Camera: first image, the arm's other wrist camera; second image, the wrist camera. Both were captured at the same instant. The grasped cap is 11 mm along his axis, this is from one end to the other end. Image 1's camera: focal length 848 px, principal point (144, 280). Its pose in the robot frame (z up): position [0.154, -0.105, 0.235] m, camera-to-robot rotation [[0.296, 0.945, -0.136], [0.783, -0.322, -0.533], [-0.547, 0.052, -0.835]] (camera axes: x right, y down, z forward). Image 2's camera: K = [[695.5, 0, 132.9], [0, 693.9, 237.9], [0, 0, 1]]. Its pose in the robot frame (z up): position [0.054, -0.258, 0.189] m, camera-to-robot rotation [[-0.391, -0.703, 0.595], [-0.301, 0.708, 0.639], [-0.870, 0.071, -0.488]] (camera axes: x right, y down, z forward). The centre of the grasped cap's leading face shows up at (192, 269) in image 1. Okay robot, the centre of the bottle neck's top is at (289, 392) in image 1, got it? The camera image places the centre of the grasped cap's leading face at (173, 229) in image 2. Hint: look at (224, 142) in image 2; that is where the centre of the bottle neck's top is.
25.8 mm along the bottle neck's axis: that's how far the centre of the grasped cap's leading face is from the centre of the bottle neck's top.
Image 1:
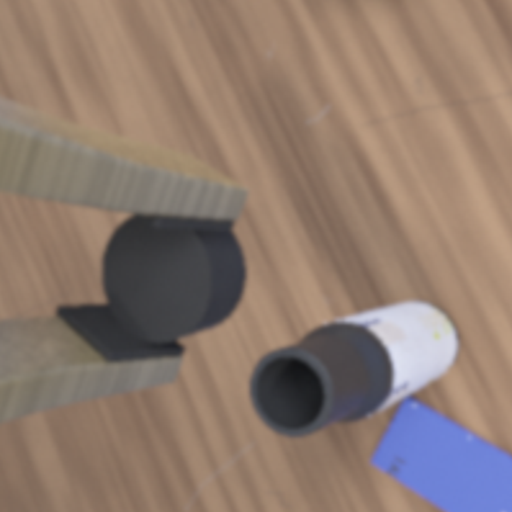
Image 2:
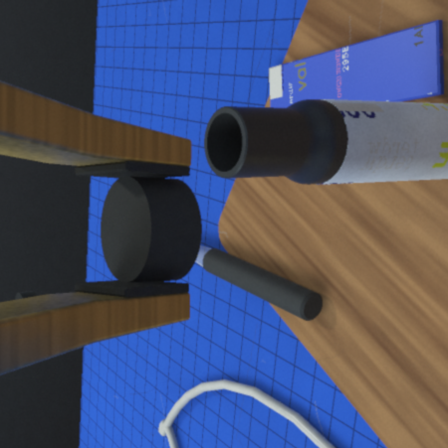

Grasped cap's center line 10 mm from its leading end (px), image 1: (158, 276)
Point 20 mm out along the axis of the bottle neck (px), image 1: (241, 412)
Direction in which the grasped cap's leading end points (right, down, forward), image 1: [0.57, -0.12, 0.81]
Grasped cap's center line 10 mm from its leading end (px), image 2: (130, 229)
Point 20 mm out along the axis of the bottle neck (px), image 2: (152, 142)
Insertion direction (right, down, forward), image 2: [0.87, -0.07, 0.49]
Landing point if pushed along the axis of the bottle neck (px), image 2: (272, 222)
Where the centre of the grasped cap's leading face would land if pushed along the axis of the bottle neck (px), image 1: (259, 263)

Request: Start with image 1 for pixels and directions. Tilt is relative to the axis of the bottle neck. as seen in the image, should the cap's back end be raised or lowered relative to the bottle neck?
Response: it should be raised.

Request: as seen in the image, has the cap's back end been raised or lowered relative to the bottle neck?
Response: it's been lowered.

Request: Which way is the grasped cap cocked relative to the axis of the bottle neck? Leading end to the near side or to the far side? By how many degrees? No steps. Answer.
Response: 3° to the near side

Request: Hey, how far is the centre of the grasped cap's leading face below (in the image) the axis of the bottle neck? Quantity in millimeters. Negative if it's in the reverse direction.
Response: -25.0
